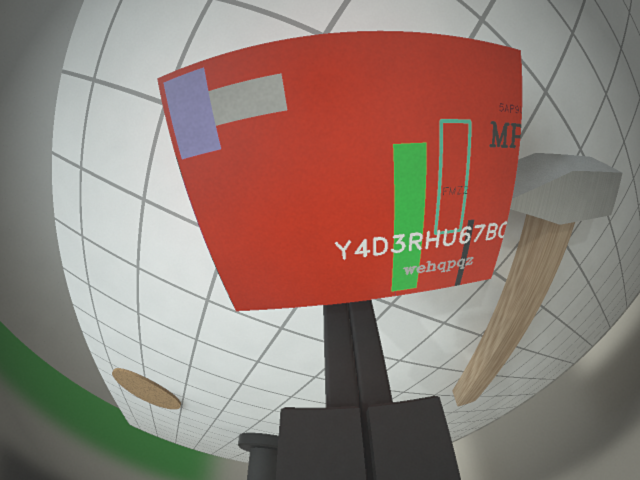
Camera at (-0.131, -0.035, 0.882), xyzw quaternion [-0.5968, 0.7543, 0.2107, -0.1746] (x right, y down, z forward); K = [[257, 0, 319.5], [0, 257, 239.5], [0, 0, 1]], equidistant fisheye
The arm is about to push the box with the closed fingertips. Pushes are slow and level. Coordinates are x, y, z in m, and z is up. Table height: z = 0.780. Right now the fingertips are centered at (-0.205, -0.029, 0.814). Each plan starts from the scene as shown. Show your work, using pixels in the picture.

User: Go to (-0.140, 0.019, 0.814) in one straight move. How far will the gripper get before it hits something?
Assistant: Path of the gripper's tip: (345, 309) to (155, 183)
Height above the table: 0.034 m to 0.034 m
After 0.019 m, a finger hits the box at (283, 267).
Answer: About 0.019 m

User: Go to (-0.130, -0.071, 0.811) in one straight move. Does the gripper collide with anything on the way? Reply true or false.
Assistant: Path of the gripper's tip: (345, 309) to (444, 77)
Height above the table: 0.034 m to 0.031 m
After 0.016 m, a finger hits the box at (347, 301).
Answer: true

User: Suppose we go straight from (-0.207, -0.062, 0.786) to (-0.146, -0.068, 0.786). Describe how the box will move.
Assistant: Center of mass: (351, 158)
Path: (409, 255) to (412, 121)
Looking along the push, its line passes 0.027 m right of the center of mass.
Pushing on the right turns it counterclockwise.
Answer: It slides, and turns counterclockwise by about 30° (seen from above).

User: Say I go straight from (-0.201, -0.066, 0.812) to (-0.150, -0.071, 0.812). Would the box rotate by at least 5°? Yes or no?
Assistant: Center of mass: (351, 158)
Path: (437, 279) to (452, 145)
Looking along the push, its line passes 0.030 m right of the center of mass.
Pushing on the right turns it counterclockwise.
Answer: Yes

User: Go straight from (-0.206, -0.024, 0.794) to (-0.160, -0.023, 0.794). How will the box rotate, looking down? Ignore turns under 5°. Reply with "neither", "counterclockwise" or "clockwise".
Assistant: Center of mass: (351, 158)
Path: (332, 280) to (303, 186)
Looking along the push, its line passes 0.018 m left of the center of mass.
Pushing on the left turns it clockwise.
Answer: clockwise

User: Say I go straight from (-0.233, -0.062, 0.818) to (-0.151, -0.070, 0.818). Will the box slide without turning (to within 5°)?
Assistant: Center of mass: (351, 158)
Path: (427, 340) to (458, 152)
Looking along the push, its line passes 0.029 m right of the center of mass.
Pushing on the right turns it counterclockwise.
Answer: No.

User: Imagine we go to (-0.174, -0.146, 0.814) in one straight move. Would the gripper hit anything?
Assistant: Path of the gripper's tip: (345, 309) to (586, 190)
Height above the table: 0.034 m to 0.034 m
After 0.042 m, a finger hits the box at (458, 284).
Answer: Yes.
